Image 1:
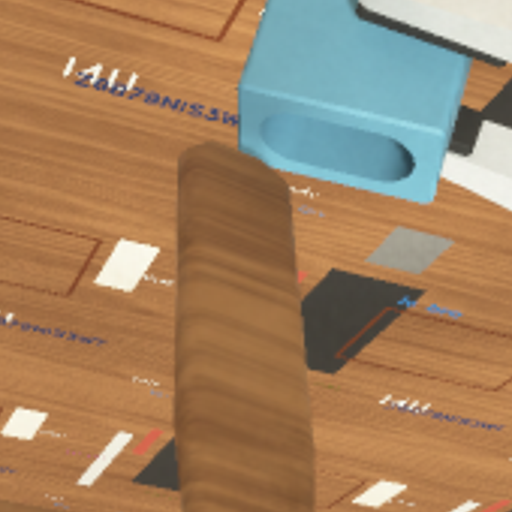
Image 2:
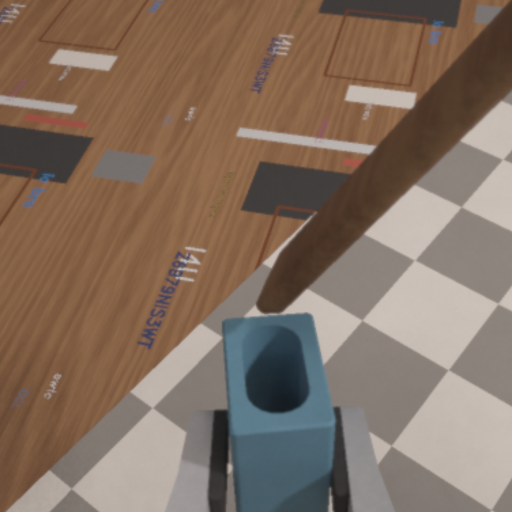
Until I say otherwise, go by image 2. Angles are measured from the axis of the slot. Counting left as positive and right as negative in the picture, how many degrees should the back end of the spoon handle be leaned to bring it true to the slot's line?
30°
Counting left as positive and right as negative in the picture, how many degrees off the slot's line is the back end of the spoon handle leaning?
-30°
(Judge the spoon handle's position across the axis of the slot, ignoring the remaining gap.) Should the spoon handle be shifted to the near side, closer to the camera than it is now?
Yes
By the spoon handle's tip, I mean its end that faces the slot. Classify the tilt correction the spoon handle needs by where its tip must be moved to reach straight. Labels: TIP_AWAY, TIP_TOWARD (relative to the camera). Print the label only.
TIP_TOWARD
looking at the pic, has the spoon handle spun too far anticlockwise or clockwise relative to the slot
clockwise
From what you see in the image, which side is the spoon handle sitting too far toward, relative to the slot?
The left
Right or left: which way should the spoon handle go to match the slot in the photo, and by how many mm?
Right, 0.7 mm
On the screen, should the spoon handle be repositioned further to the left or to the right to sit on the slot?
It should be repositioned further to the right.
